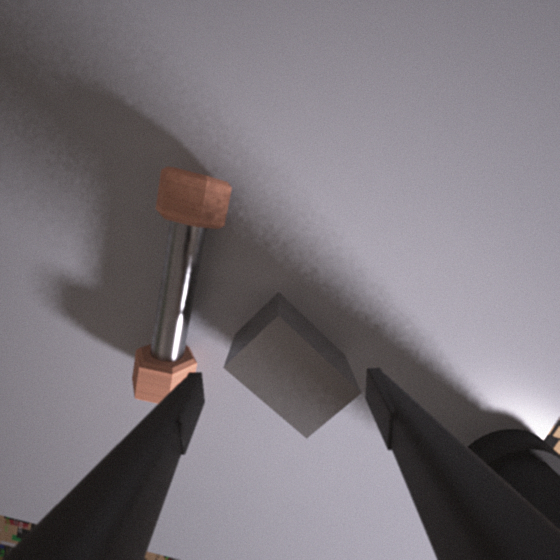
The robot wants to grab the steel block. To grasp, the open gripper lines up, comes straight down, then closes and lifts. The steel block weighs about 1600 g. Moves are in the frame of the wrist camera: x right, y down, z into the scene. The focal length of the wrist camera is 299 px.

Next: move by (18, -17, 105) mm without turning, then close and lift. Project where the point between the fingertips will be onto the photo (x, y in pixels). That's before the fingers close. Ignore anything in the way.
(307, 311)

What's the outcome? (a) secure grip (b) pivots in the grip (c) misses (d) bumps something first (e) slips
d

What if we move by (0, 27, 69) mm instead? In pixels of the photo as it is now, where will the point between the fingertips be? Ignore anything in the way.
(282, 389)

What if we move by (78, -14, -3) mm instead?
(495, 349)

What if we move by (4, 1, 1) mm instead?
(294, 387)

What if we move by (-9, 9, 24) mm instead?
(263, 387)
